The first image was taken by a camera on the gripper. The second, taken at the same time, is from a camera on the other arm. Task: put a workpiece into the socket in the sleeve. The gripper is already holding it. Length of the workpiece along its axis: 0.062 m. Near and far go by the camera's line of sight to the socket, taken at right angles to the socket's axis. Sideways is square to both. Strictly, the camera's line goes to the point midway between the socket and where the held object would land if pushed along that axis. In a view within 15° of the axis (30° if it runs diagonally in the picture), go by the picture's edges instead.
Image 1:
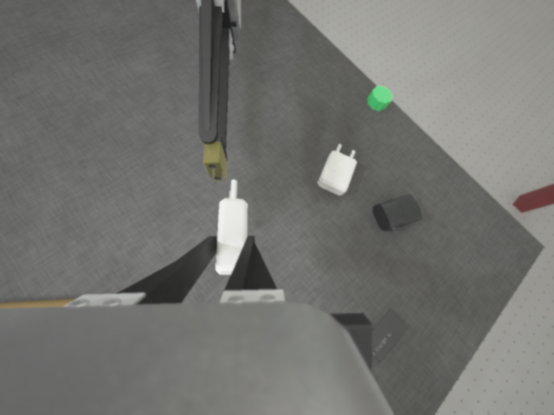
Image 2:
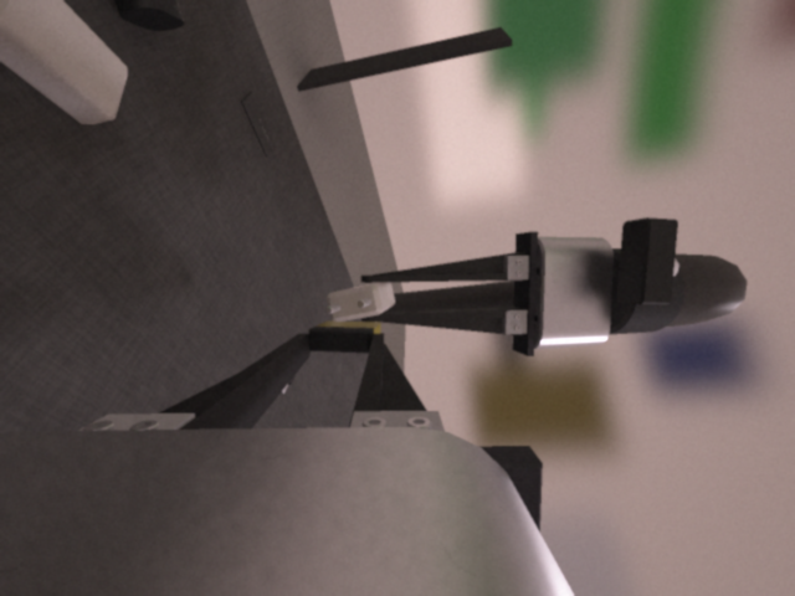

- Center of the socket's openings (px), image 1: [215, 172]
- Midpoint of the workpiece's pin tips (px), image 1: [233, 186]
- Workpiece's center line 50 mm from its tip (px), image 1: [230, 254]
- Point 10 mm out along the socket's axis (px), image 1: [214, 185]
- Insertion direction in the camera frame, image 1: [-0.02, -0.94, 0.33]
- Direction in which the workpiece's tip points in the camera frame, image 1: [-0.02, -0.94, 0.33]
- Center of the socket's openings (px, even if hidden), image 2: [353, 331]
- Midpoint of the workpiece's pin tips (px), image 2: [344, 307]
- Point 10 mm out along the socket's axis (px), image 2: [358, 328]
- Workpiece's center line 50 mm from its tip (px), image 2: [367, 298]
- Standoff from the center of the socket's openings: 7 mm
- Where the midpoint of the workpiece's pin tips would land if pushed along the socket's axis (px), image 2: [340, 309]
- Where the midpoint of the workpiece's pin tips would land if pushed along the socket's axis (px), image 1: [233, 177]
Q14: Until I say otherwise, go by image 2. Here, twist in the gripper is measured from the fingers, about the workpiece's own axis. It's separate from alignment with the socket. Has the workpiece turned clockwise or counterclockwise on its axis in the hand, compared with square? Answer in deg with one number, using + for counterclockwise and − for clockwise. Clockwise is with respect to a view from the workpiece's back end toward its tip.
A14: -11.6
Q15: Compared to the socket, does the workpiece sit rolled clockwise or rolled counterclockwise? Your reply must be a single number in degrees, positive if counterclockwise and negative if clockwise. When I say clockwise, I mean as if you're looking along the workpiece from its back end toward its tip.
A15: -11.6
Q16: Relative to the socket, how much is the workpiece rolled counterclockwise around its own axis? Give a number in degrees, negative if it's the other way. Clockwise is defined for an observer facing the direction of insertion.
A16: -11.6
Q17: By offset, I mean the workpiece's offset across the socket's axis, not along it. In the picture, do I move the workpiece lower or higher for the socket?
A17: Move it lower in the picture.
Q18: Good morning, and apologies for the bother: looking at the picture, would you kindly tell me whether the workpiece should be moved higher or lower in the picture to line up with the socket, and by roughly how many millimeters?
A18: Lower, by 14 mm
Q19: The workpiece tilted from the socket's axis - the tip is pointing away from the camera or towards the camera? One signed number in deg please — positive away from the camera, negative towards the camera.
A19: 0.0
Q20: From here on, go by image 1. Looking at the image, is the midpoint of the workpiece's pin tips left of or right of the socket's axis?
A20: Right
